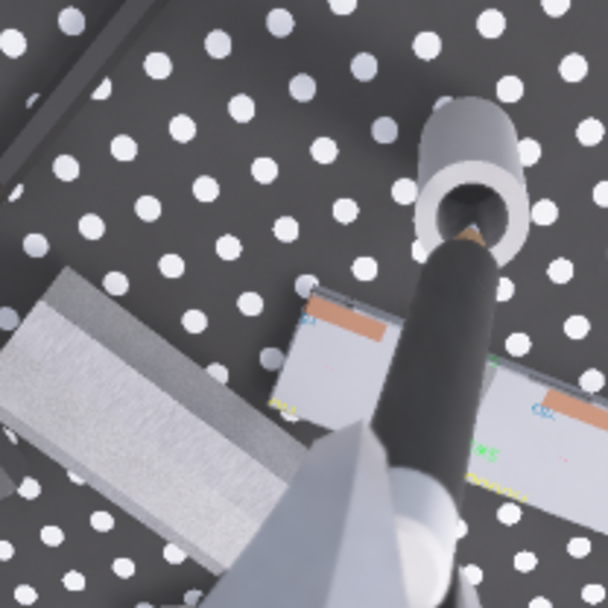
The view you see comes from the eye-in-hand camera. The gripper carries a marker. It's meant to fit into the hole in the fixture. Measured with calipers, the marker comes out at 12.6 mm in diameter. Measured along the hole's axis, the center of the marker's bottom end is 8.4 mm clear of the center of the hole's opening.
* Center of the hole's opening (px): [472, 218]
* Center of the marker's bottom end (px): [473, 227]
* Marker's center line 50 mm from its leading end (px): [450, 319]
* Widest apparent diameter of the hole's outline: 73 px
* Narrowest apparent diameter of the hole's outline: 71 px
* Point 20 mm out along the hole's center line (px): [473, 251]
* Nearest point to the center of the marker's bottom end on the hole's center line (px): [472, 231]
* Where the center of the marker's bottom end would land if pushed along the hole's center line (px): [472, 214]
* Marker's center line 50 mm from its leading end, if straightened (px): [477, 323]
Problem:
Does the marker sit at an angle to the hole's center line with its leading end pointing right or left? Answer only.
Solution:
Right
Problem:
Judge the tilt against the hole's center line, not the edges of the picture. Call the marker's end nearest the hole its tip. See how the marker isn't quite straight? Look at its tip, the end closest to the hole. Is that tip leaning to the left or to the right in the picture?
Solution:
Right
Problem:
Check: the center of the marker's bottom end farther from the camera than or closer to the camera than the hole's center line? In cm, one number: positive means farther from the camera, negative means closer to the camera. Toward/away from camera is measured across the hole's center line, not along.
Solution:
-0.1
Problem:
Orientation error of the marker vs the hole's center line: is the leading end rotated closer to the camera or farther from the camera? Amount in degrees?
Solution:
Farther, 1.0°
